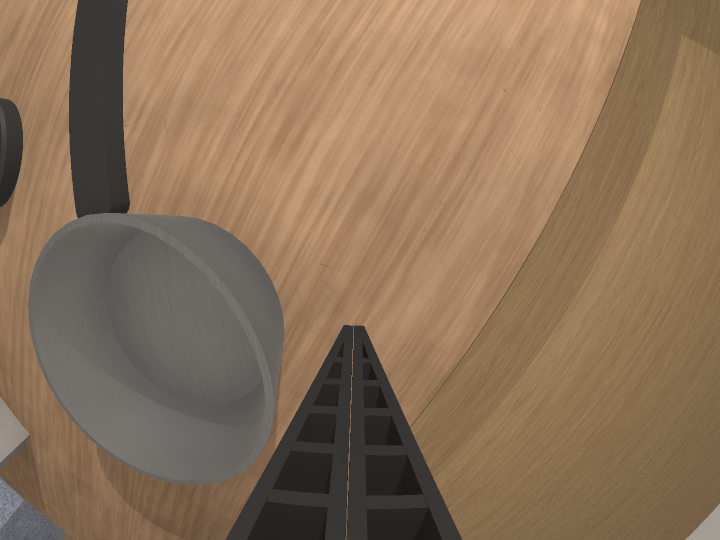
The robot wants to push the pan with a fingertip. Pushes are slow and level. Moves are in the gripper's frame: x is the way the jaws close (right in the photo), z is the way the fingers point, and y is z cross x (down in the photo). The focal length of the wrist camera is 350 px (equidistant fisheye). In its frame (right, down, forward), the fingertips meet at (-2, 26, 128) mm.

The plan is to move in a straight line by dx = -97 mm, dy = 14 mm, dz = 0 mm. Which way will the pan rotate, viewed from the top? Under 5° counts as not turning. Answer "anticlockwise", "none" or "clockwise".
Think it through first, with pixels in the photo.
The push goes from (353, 340) to (134, 350).
In the photo, it goes mostly left.
The center of mass is at (162, 325). Projected to the push's height, it's at (127, 354).
The push's line passes through the center of mass.
Pushing left, through the center of mass, slides it with almost no turn.
Answer: none

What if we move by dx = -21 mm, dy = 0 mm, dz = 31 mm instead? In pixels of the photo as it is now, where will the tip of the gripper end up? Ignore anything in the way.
(308, 309)
